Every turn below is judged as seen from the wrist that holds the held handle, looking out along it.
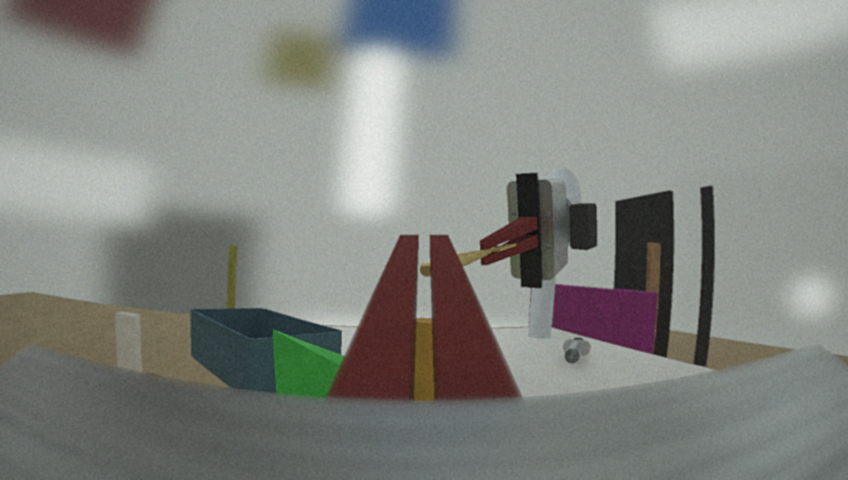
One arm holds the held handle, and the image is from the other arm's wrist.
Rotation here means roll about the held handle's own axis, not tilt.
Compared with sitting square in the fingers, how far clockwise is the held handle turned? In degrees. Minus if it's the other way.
6

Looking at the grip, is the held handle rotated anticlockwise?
No
